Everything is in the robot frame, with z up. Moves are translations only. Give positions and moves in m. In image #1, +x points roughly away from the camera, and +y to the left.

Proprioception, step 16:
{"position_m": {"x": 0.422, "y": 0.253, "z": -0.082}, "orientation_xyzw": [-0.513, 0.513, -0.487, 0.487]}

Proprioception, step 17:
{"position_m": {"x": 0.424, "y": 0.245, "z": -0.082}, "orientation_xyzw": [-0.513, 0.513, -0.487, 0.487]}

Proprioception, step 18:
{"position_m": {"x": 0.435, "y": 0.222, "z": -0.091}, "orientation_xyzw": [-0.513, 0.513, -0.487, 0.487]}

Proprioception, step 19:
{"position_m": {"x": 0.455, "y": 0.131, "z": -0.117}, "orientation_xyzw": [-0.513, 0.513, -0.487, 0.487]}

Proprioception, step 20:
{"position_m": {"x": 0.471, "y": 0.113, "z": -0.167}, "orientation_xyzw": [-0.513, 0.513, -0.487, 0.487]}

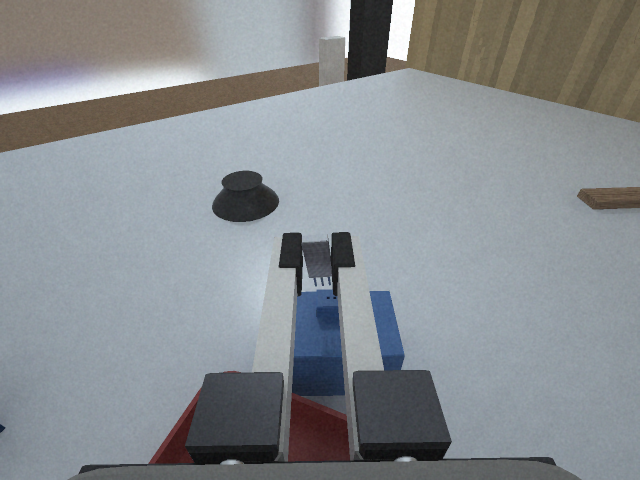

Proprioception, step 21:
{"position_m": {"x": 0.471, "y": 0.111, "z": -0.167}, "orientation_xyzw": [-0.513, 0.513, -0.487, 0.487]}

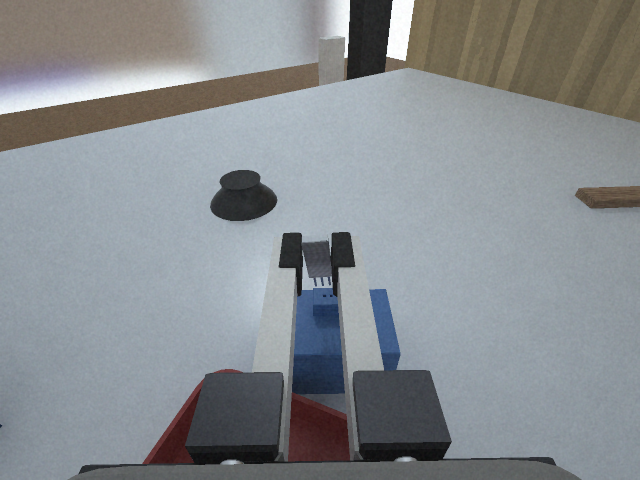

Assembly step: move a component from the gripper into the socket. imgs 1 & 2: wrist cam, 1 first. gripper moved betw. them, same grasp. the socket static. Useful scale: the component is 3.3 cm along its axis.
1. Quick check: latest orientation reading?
[-0.513, 0.513, -0.487, 0.487]

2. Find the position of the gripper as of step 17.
{"x": 0.424, "y": 0.245, "z": -0.082}

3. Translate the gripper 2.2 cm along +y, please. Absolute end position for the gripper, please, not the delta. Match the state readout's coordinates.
{"x": 0.471, "y": 0.133, "z": -0.167}
